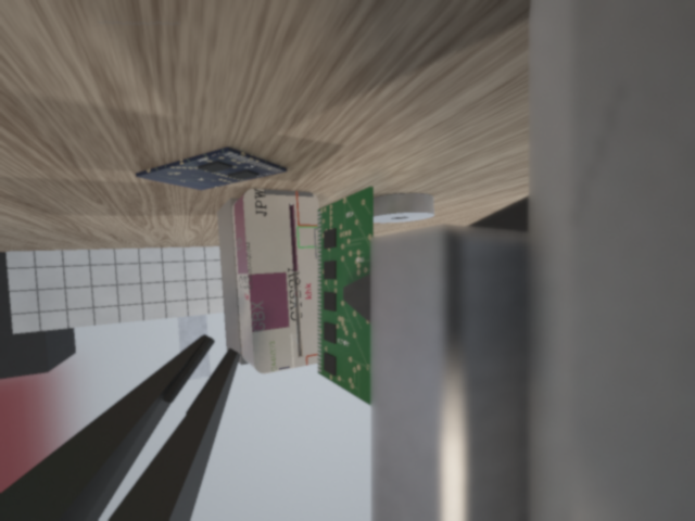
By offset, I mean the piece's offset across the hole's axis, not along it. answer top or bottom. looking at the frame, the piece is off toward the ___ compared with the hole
bottom
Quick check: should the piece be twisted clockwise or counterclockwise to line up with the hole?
counterclockwise
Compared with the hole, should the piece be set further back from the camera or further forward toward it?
Further forward
